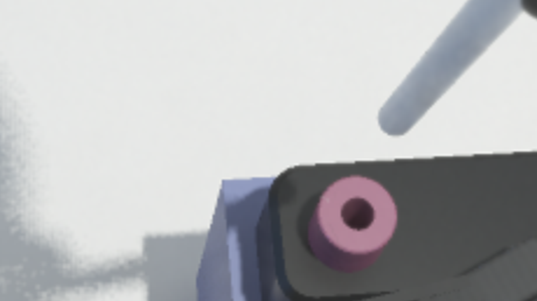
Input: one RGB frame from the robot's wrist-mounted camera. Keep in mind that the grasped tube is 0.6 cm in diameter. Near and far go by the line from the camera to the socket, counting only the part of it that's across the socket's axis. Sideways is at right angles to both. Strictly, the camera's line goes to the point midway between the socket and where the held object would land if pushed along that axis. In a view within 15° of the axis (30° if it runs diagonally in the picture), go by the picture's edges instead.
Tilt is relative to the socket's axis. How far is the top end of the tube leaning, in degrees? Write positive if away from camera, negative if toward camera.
-10.0°
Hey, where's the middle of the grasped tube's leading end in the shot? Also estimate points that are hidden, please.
x=395, y=118
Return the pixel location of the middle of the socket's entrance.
x=357, y=213
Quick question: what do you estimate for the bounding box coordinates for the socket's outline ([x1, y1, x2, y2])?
[340, 197, 374, 230]
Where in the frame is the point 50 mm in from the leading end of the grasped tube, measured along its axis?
x=457, y=48
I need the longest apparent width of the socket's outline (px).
34 px
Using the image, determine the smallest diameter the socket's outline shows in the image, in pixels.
32 px
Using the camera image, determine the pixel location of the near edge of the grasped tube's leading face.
x=386, y=134
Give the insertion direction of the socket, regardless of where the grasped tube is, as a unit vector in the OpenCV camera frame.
[-0.16, 0.42, 0.89]
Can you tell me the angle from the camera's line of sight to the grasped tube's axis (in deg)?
14.5 degrees
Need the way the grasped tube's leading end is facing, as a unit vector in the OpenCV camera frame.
[-0.14, 0.25, 0.96]
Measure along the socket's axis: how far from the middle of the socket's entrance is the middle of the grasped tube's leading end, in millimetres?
50.4 mm
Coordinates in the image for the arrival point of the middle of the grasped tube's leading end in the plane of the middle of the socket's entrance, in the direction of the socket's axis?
x=346, y=212
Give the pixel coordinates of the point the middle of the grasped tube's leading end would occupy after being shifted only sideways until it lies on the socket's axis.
x=408, y=120
